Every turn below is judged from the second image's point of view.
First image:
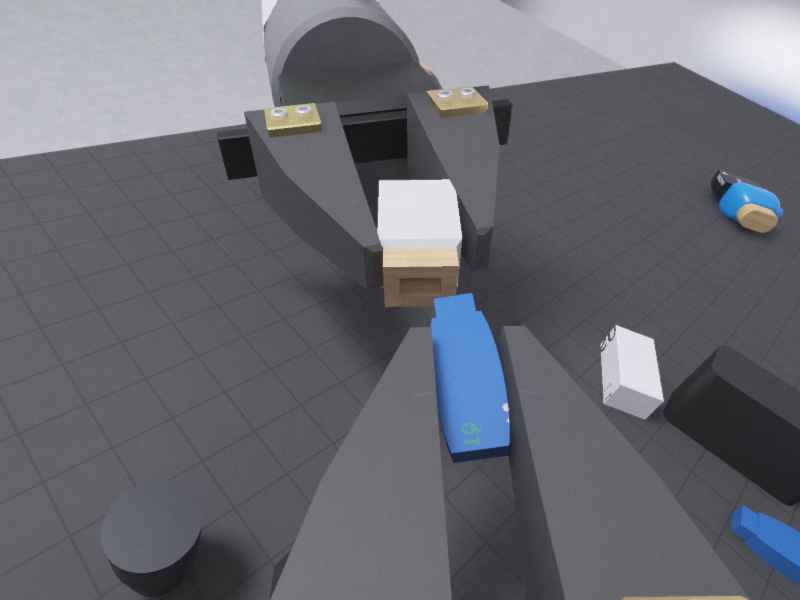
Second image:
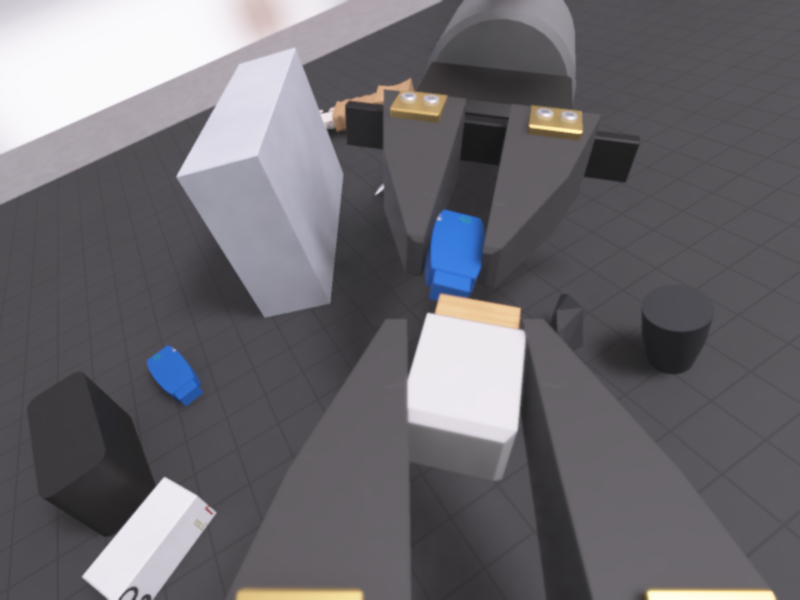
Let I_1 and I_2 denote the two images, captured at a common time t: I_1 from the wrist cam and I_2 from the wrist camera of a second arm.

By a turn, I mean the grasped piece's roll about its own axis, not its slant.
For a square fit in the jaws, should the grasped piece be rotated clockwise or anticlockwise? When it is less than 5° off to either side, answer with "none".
Anticlockwise
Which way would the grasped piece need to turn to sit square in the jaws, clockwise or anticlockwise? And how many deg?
8.1° anticlockwise
